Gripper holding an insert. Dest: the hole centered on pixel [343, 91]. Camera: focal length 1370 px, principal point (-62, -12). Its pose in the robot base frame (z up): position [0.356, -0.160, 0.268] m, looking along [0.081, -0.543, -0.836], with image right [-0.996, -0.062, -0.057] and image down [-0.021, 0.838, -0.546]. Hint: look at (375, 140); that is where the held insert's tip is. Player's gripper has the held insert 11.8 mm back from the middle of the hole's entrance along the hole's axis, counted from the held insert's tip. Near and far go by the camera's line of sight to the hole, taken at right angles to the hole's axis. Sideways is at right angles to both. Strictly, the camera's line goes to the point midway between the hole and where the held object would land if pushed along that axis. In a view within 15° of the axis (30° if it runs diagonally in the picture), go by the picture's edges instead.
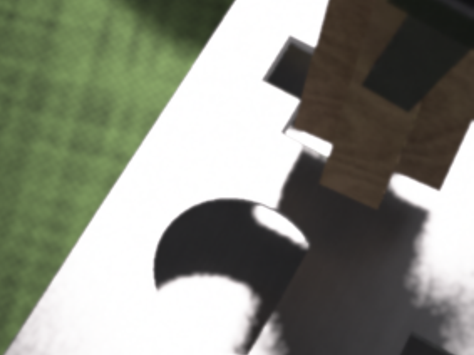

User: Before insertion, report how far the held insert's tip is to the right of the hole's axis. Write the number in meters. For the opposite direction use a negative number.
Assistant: 0.009

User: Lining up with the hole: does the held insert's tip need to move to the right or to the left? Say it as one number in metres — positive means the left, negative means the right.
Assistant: 0.009

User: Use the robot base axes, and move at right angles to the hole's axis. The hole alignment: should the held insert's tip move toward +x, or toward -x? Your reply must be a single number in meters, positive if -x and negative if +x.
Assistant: -0.002

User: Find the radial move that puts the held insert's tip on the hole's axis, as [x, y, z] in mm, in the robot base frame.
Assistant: [1.9, -16.8, 0.0]

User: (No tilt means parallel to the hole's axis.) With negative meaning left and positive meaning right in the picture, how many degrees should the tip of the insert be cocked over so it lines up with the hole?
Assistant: -3°

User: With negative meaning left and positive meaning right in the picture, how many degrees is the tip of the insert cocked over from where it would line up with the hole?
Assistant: 3°

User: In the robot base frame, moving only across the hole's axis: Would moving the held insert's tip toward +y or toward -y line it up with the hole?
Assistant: -y

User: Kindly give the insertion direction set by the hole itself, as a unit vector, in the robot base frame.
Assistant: [0.00, 0.00, -1.00]

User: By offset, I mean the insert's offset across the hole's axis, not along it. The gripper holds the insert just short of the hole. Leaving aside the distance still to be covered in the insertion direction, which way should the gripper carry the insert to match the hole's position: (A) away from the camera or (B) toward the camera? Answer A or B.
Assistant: A

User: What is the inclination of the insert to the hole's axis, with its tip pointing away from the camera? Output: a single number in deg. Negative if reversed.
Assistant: -3

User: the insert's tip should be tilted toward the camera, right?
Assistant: no

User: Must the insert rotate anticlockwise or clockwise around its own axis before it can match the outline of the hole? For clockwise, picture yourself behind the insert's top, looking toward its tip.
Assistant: clockwise
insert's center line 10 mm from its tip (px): (385, 112)
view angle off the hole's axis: 31°
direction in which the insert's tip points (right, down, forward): [0.07, 0.60, 0.80]
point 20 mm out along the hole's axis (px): (363, 40)
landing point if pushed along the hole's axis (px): (362, 168)
